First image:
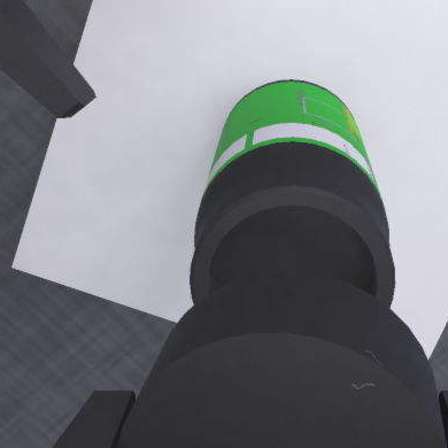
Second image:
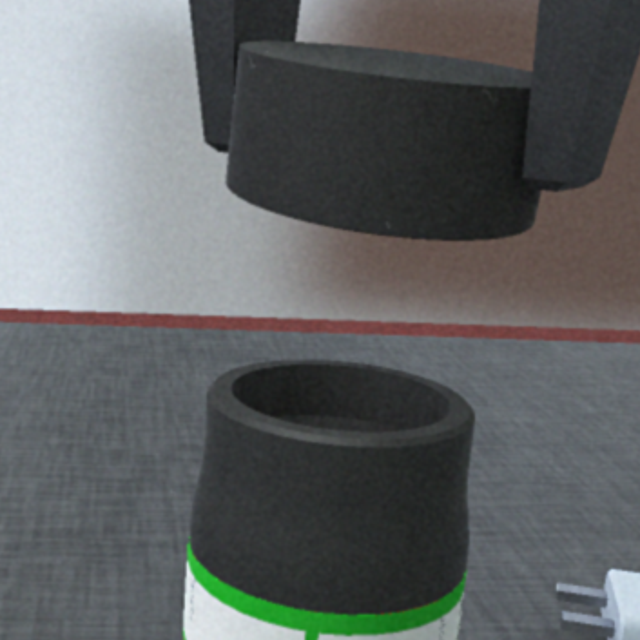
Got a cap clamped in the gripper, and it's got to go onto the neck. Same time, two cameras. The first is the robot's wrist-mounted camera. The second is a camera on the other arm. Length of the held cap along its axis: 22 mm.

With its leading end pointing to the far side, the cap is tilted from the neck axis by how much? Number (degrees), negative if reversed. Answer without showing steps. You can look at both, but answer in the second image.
5.3
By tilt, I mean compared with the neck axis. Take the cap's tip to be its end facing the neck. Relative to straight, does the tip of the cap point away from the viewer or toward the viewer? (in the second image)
away
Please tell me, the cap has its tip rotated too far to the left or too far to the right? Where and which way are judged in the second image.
Too far to the left.
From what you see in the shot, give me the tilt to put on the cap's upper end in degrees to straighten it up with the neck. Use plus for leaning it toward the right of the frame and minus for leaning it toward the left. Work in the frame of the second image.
-3.2°
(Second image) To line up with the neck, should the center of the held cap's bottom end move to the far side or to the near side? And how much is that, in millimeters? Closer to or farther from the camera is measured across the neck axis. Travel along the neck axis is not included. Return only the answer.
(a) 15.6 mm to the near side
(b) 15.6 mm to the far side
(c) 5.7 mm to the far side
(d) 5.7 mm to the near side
d
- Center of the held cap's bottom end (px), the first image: (293, 403)
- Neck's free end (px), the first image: (292, 284)
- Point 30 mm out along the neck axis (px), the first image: (293, 363)
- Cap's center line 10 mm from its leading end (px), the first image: (288, 438)
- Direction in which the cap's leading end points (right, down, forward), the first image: [0.09, -0.23, 0.97]
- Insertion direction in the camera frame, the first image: [0.00, -0.28, 0.96]
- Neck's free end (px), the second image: (340, 394)
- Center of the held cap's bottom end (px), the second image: (377, 199)
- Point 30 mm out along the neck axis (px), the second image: (356, 217)
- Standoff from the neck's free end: 32.6 mm
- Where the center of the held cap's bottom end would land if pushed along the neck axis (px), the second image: (359, 387)
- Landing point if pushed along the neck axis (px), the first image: (292, 311)
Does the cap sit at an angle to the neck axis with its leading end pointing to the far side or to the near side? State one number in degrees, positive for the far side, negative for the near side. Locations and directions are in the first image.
3.2
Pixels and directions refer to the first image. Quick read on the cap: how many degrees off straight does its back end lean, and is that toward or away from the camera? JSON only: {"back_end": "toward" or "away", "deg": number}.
{"back_end": "toward", "deg": 3.2}
